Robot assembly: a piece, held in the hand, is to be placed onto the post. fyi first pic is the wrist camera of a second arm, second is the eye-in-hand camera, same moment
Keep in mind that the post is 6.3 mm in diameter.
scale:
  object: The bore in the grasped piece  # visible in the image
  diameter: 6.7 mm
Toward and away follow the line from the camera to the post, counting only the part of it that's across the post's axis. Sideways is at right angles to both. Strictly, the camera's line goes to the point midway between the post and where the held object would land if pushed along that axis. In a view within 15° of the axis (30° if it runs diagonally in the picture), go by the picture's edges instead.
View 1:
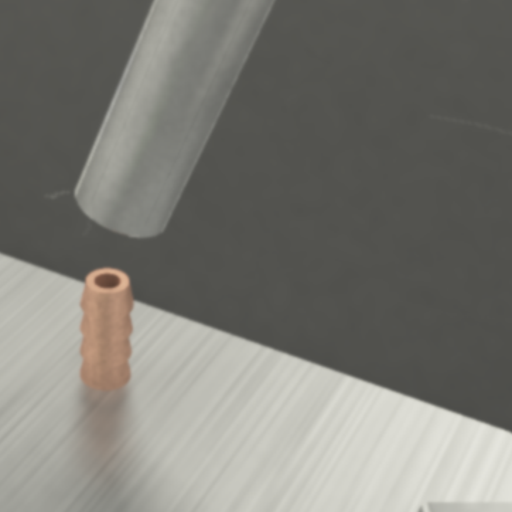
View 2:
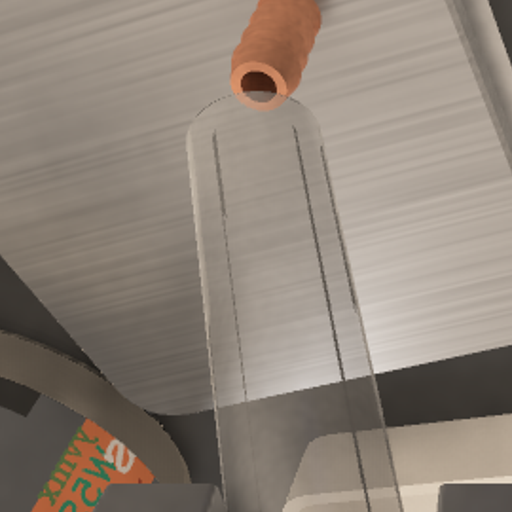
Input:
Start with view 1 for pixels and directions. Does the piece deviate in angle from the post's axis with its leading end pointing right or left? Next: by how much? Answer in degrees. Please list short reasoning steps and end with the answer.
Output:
Leading end at (119, 210)
20 mm back along its center line: (192, 47)
If it were straight, that would be at (124, 38)
The difference has a component of 68.9 px right
At about 10.0 px/mm, that's 68.9 / 10.0 = 6.9 mm
Its back end leans asin(6.9 / 20) = 20° that way, so its leading end points left
Answer: 20° left
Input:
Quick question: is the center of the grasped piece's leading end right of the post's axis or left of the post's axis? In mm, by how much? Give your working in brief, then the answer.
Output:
Leading end at (119, 210), post at (107, 280)
Gap along the axis ≈ 8.7 mm
Pushed straight on, it lands at (117, 275)
Its miss has a component of 9.6 px right
Scale that way ≈ 8.64 px/mm
Offset = 9.6 / 8.64 = 1.1 mm
Answer: 1.1 mm right
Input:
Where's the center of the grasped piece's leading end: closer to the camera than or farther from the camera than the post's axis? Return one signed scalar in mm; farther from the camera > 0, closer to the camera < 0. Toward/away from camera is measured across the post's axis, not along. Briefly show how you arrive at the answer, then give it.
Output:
View 1: leading end at (119, 210), post at (107, 280)
View 2: leading end at (255, 139), post at (258, 86)
Let g be the gap along the axis, d the offset away from view 1's camera, and s the offset to the right in view 1
s ≈ 1.1 mm
In view 1 it looks 7.9 mm out along the axis: 0.82 g + 0.57 d = 7.9
In view 2 it looks 4.1 mm out along the axis: 0.55 g - 0.81 d + 0.2 s = 4.1
Solving: g = 8.8 mm, d = 1.2 mm
Answer: 1.2
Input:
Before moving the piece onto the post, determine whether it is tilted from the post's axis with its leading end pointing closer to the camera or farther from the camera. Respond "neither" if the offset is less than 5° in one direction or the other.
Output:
neither
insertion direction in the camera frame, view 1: [0.04, 0.81, 0.59]
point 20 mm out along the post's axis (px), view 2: (200, 223)
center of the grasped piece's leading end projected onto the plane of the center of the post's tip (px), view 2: (276, 85)
